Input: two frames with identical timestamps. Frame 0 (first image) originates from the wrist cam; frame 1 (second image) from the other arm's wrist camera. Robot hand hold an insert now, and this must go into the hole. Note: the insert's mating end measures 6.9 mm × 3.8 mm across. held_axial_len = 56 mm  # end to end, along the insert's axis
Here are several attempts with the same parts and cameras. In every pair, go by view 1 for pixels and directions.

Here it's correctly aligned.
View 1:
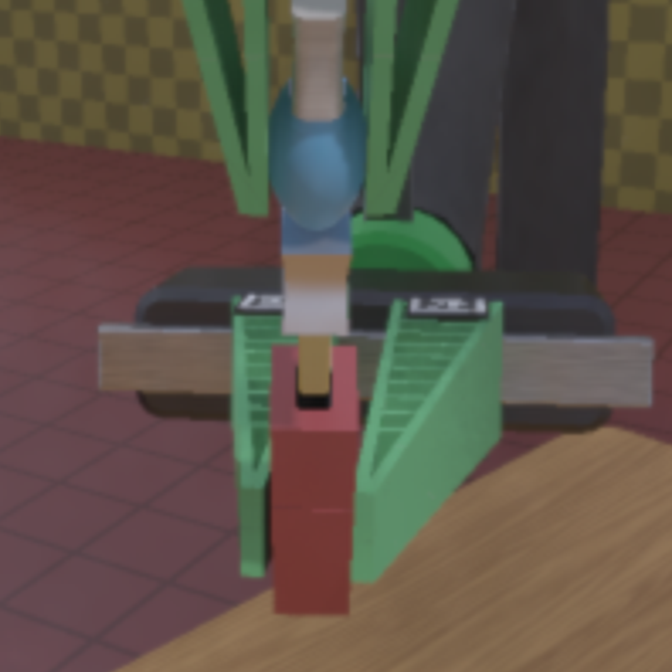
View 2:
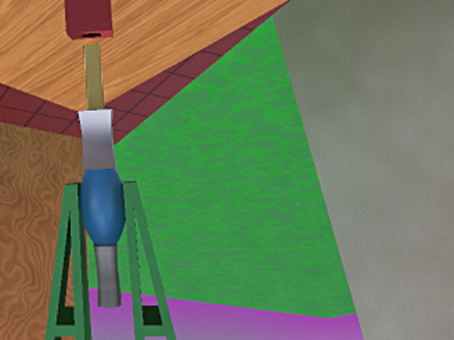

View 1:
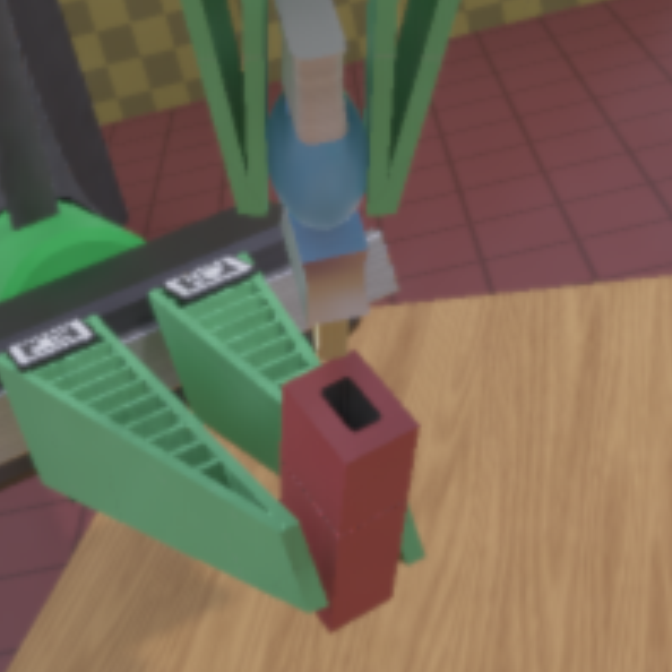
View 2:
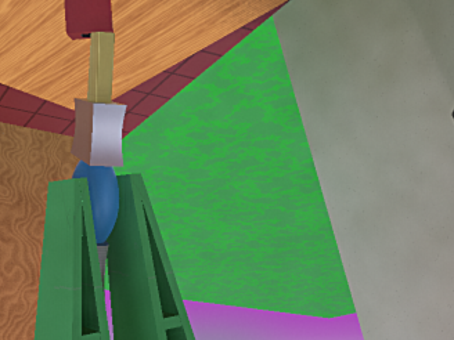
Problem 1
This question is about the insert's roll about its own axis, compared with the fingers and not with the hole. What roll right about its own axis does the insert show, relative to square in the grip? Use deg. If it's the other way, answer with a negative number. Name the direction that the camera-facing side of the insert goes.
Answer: +12
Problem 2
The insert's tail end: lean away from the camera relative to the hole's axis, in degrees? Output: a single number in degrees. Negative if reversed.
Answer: -8
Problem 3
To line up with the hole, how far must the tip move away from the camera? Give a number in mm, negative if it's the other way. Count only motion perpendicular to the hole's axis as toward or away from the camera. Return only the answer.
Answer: -9.6
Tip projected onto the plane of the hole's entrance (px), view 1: [328, 341]
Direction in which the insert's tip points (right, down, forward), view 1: [0.10, 0.56, 0.82]

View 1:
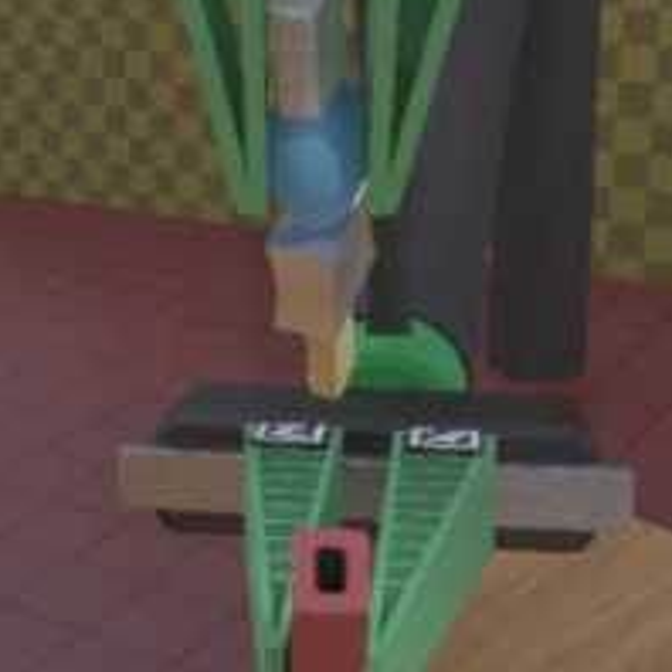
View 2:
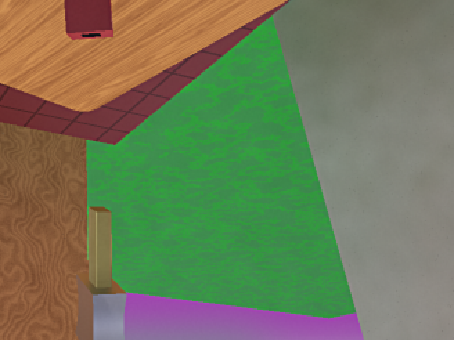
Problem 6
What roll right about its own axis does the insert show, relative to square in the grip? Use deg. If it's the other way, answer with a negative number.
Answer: -19
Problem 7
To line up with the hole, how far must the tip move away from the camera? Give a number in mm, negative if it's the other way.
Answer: -1.3
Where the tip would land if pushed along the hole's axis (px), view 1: [325, 561]
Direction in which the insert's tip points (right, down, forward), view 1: [0.11, 0.71, 0.69]

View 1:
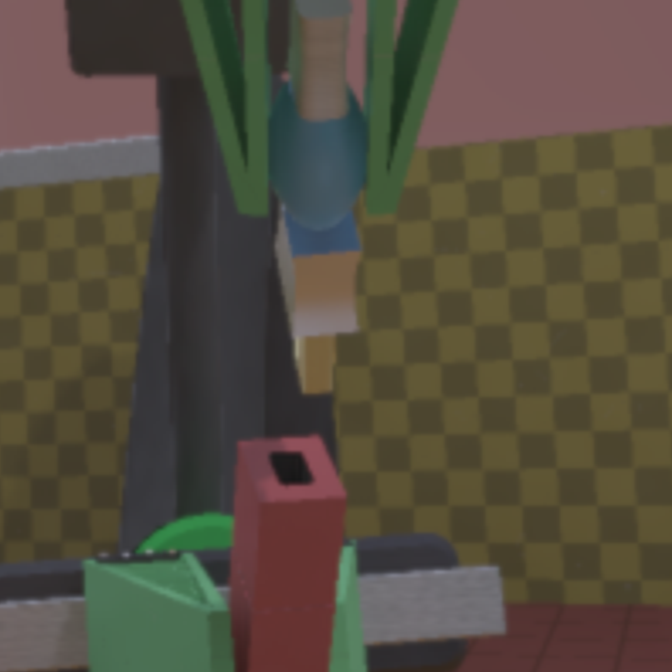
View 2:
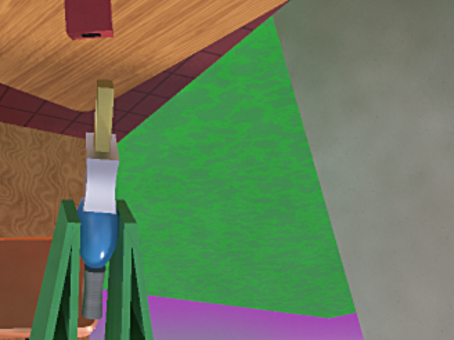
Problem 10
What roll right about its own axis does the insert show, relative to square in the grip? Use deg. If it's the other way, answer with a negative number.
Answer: +8
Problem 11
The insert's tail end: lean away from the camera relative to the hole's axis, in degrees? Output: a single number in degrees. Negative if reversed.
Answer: -21
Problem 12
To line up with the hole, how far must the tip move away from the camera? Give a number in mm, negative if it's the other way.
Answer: -3.4
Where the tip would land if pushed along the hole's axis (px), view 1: [306, 454]
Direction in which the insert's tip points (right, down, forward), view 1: [0.05, 0.70, 0.71]

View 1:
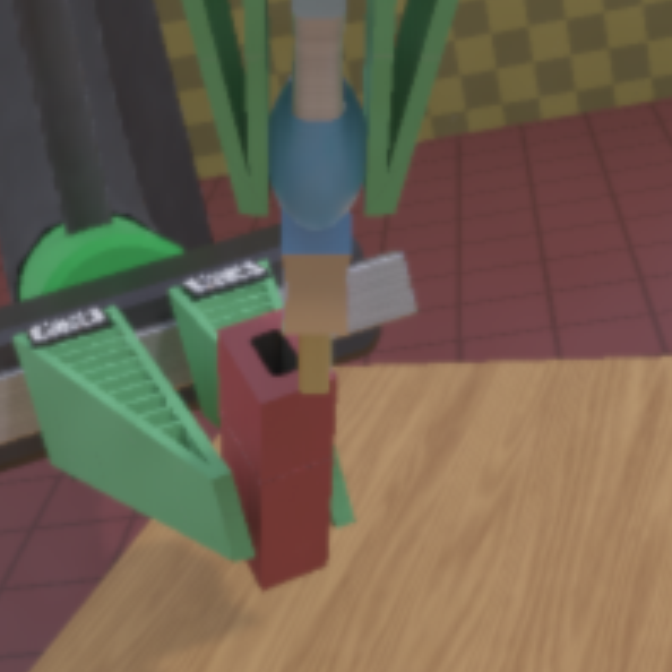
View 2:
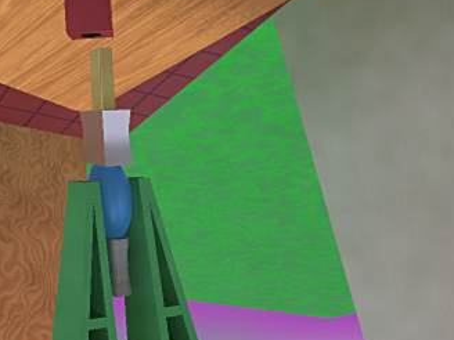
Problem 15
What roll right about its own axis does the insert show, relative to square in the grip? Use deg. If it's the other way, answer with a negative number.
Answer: 0
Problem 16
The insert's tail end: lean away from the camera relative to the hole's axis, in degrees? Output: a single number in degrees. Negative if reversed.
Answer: -1
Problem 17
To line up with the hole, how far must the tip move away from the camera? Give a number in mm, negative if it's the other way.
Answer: +5.8
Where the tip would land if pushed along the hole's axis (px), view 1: [313, 388]
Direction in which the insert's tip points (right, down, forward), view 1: [0.05, 0.70, 0.71]
